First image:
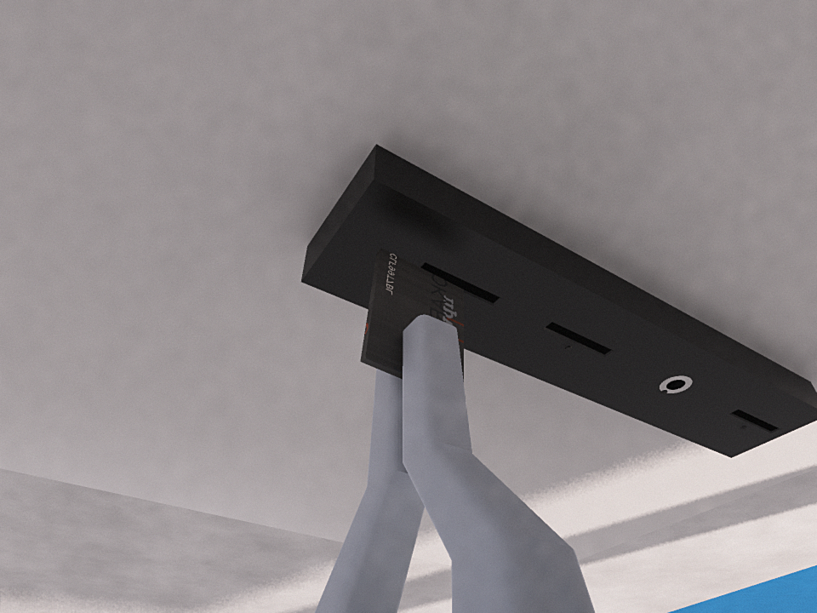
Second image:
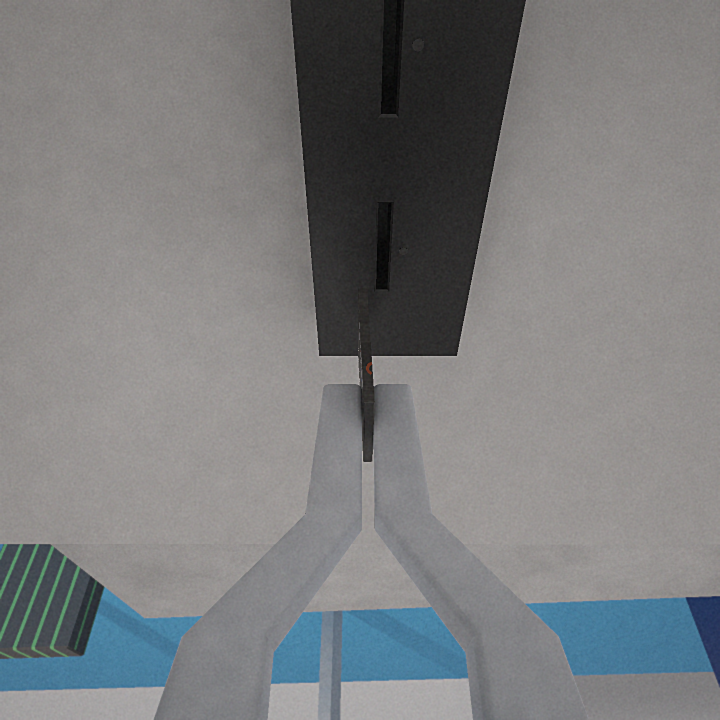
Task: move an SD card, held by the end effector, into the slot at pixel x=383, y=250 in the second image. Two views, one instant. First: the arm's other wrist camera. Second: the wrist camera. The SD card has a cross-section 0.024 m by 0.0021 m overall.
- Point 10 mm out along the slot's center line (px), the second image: x=384, y=278
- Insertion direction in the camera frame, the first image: [0.00, -0.74, 0.67]
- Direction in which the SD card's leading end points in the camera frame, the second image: [-0.04, -0.78, 0.62]
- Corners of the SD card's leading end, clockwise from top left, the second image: x=357, y=287, x=367, y=287, x=366, y=353, x=358, y=353
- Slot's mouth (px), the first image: x=460, y=285
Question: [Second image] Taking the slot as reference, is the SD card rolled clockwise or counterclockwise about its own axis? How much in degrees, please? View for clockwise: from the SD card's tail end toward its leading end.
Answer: 0°
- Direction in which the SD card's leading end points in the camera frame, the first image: [0.07, -0.75, 0.66]
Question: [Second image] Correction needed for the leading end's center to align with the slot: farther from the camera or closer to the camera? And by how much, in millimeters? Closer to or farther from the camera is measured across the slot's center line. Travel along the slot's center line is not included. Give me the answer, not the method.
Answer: 15.9 mm closer
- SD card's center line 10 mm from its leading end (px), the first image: x=419, y=301
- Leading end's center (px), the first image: x=421, y=271
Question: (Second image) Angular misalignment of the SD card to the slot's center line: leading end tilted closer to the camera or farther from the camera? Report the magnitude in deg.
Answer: 3° closer
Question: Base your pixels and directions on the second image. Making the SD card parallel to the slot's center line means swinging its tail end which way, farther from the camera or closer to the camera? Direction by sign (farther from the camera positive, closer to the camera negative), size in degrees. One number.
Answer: -3
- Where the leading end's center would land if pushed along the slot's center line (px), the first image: x=421, y=249
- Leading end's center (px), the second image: x=362, y=322
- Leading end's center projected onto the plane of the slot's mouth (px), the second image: x=362, y=301
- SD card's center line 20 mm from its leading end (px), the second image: x=365, y=388
